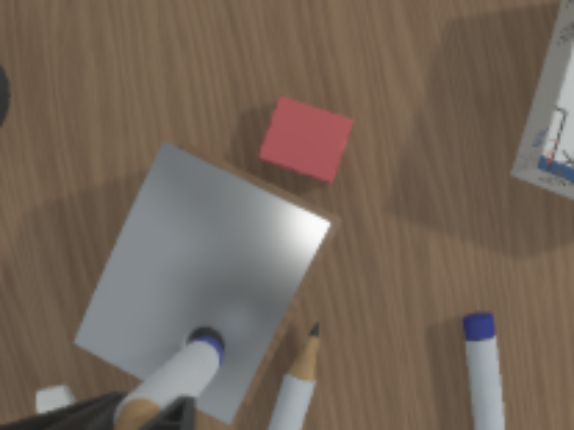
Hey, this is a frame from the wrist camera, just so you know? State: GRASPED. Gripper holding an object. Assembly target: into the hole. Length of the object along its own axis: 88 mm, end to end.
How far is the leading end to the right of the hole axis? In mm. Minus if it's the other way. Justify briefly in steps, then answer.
Leading end at [205, 354], hole at [204, 347]
Gap along the axis ≈ 5.6 mm
Pushed straight in, it lands at [208, 351]
Its miss has a component of 4.2 px to the right
Scale that way ≈ 3.12 px/mm
Offset = 4.2 / 3.12 = 1.3 mm
=> 1.3
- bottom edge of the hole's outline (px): [205, 366]
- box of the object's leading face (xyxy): [190, 339, 221, 370]
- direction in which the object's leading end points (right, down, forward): [-0.01, -0.09, 1.00]
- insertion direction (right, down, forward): [-0.01, -0.09, 1.00]
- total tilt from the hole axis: 0 deg
